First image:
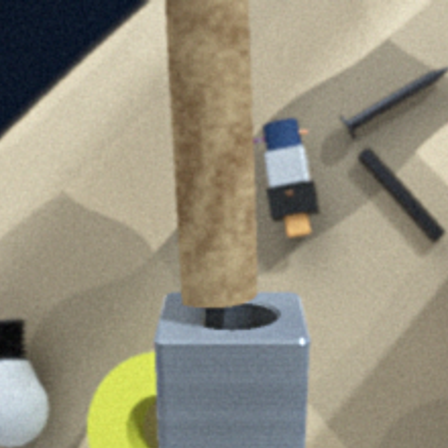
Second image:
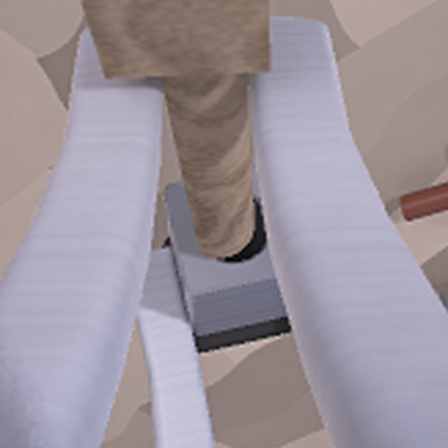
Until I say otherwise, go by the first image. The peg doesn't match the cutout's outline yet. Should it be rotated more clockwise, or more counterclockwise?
It should be rotated more counterclockwise.
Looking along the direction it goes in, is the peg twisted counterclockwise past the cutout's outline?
No.
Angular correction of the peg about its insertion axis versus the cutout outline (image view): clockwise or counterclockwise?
counterclockwise
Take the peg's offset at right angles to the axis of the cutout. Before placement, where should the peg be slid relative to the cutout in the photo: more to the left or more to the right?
It should be slid more to the right.
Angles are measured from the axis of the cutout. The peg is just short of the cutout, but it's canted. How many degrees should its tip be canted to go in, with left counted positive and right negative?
+2°
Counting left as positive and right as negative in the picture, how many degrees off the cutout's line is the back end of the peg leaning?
2°
